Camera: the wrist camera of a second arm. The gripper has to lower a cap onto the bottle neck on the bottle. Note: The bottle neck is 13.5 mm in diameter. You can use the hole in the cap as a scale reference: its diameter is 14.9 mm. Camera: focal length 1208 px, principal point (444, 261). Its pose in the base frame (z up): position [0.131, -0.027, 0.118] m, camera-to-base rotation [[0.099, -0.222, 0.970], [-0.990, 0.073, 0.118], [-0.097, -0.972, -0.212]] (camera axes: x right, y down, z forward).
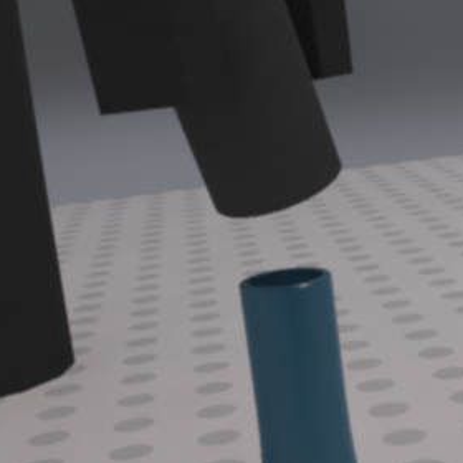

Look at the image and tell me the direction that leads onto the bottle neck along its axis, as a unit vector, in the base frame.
[0.00, 0.00, -1.00]
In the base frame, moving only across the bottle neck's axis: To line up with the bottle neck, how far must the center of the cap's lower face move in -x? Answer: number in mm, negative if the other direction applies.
1.3
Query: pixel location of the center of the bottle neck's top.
(285, 277)
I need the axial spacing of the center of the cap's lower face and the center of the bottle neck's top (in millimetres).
13.1 mm
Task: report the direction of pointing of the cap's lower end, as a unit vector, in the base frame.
[0.26, -0.16, -0.95]
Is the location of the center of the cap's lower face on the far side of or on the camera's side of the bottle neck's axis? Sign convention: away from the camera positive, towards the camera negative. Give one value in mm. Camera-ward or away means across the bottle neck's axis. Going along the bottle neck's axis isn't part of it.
1.2
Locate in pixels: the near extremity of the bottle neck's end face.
(286, 287)
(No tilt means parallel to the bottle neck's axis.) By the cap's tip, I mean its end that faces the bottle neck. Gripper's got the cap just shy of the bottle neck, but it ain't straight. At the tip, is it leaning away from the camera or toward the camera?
Away
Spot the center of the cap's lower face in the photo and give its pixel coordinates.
(278, 186)
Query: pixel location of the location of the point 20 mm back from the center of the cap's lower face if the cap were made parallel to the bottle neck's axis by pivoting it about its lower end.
(260, 45)
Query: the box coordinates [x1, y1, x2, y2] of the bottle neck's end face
[238, 266, 331, 289]
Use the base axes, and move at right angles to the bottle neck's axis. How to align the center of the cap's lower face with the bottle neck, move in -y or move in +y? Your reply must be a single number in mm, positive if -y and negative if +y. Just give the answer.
-0.5
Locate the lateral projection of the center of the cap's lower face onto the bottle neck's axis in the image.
(273, 188)
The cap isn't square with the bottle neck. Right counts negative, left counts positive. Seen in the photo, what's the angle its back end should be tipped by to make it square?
-13°
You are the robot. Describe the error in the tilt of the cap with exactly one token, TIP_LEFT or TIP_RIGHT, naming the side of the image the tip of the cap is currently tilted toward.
TIP_RIGHT
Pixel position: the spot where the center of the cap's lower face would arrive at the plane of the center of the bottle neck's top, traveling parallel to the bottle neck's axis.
(290, 275)
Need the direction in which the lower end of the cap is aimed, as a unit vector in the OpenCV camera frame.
[0.28, 0.86, 0.44]
